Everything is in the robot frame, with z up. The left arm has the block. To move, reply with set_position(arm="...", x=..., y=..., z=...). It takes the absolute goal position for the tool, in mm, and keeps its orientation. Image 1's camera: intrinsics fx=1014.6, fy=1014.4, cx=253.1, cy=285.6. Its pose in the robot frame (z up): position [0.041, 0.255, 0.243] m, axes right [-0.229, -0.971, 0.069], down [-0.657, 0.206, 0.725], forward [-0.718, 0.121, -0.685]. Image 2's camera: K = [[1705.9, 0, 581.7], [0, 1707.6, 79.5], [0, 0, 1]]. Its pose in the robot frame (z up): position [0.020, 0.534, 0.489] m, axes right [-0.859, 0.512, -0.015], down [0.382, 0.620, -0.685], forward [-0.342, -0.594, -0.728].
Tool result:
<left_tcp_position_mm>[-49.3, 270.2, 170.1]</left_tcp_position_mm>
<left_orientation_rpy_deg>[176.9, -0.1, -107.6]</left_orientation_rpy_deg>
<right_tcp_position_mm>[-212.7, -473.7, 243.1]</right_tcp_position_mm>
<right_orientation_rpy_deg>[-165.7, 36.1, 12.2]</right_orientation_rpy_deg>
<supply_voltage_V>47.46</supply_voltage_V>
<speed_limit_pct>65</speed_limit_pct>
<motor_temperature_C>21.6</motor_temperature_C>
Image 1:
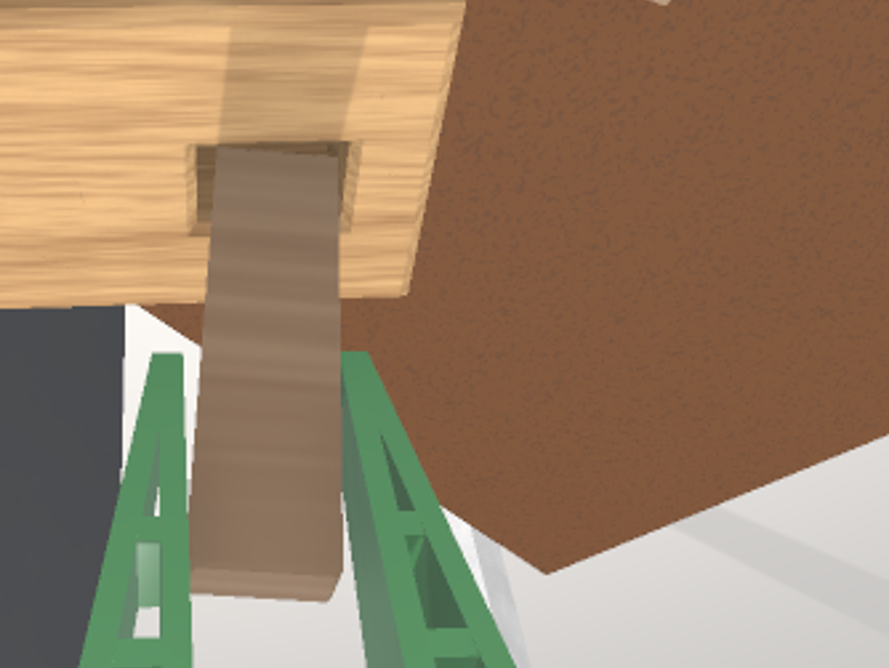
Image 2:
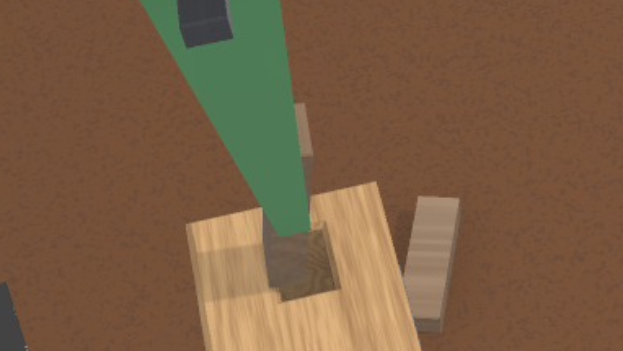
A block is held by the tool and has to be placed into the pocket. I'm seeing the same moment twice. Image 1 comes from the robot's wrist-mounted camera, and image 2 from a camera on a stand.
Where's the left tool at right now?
[-49.3, 270.2, 170.1]
